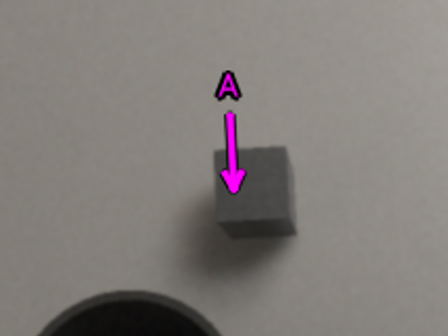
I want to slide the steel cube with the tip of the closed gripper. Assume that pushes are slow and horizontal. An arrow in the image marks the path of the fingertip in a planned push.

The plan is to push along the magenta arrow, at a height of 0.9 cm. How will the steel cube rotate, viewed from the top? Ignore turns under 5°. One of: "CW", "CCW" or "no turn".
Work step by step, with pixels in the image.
The push goes from [230, 115] to [233, 189].
In the image, it goes mostly down.
The center of mass is at [257, 195]. Projected to the push's height, it's at [260, 200].
The push's line passes left of the center of mass.
Pushing down, left of the center of mass, turns it counterclockwise.
Answer: CCW
